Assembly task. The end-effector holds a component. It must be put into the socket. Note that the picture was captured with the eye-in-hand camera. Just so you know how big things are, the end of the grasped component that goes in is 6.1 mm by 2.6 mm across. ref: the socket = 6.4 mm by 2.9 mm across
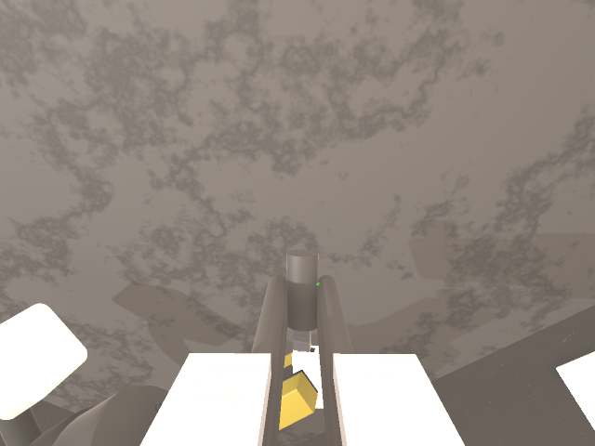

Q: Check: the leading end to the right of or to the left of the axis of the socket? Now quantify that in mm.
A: Left, 1.6 mm
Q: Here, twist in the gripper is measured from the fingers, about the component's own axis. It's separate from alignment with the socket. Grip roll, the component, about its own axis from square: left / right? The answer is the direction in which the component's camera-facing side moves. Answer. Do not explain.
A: Left
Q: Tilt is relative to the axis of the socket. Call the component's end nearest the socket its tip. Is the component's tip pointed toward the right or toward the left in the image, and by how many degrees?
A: Toward the left, 5°
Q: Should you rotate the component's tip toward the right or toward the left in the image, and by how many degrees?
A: Toward the right, 5°
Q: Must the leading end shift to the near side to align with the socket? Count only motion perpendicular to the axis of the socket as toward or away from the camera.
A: No
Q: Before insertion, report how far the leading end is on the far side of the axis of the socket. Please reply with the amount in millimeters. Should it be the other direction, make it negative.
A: -3.0
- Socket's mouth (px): (306, 349)
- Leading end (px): (302, 349)
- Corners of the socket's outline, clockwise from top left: (299, 347), (315, 347), (314, 352), (297, 351)
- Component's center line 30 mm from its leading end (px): (302, 272)
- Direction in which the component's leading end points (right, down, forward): [0.00, 0.98, 0.21]
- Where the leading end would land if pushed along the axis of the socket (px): (302, 354)
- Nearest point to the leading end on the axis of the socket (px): (306, 344)
